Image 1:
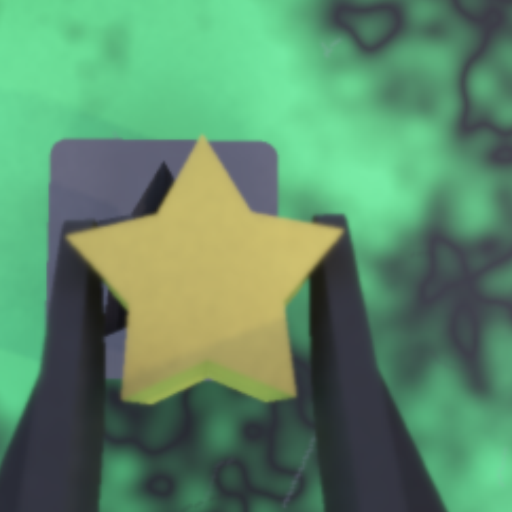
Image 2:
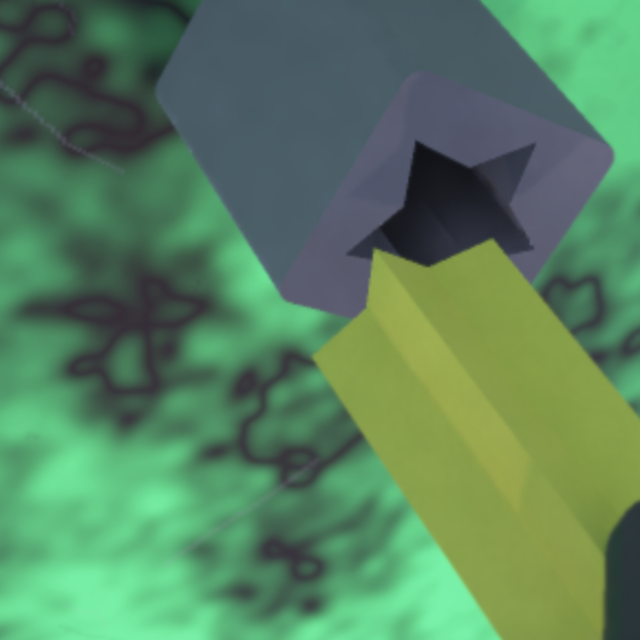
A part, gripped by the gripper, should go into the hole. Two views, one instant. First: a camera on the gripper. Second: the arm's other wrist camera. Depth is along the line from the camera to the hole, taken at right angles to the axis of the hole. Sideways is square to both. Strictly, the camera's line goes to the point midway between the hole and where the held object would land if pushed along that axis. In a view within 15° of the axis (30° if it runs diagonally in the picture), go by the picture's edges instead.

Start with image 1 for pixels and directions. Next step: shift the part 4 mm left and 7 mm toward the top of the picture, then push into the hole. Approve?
Not yet. Twist the part 2° clockwise, as seen from its back end. Then make that move, and slide it straight in.
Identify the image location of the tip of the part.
(206, 324)
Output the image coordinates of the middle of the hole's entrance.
(162, 258)
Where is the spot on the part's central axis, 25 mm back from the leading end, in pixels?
(206, 307)
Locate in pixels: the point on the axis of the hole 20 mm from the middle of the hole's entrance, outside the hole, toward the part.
(157, 244)
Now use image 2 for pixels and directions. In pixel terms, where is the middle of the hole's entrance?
(452, 222)
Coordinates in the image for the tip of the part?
(414, 317)
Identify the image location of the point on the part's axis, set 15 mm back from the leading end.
(503, 437)
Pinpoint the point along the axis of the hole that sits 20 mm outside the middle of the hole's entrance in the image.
(561, 366)
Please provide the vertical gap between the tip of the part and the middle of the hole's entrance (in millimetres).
10 mm
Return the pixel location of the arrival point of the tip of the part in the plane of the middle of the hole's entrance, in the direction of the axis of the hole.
(364, 246)
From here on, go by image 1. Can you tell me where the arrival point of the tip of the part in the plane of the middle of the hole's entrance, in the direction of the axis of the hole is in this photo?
(206, 326)
